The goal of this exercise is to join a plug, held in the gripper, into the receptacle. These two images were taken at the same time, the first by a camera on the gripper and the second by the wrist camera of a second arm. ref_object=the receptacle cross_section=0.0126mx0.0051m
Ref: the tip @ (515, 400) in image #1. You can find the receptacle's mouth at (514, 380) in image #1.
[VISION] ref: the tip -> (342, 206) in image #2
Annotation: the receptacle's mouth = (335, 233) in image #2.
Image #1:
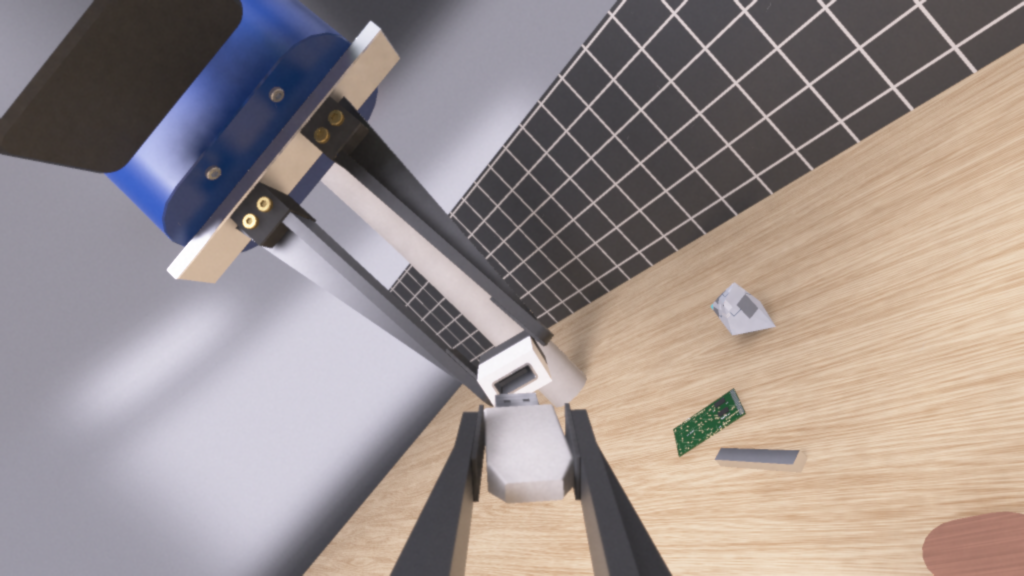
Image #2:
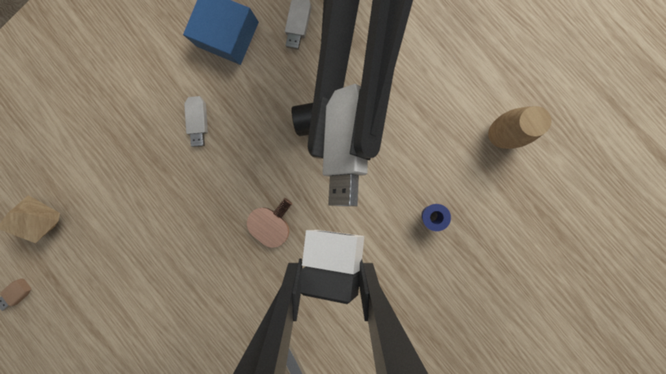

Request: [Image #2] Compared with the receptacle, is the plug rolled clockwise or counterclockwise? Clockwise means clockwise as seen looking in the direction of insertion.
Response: clockwise
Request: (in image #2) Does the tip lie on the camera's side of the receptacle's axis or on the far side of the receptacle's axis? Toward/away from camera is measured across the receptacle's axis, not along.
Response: far side
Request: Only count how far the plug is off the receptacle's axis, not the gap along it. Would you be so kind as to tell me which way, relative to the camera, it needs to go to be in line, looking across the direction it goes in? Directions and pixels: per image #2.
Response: Toward the camera
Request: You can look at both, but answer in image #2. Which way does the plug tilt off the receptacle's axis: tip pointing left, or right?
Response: right
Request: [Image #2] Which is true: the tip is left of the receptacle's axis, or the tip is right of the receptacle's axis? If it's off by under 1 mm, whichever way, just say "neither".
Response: right
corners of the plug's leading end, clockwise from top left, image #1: (494, 394), (535, 391), (536, 406), (494, 408)
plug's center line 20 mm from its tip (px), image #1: (521, 431)
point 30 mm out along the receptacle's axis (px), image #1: (518, 427)
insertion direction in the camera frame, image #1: [-0.02, -0.21, 0.98]
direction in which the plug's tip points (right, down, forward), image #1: [-0.07, -0.18, 0.98]
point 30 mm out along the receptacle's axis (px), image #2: (344, 155)
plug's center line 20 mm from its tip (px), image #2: (345, 155)
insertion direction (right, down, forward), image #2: [-0.11, 0.99, -0.08]
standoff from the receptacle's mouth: 10.5 mm
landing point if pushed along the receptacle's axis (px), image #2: (339, 233)
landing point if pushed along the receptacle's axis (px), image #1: (514, 385)
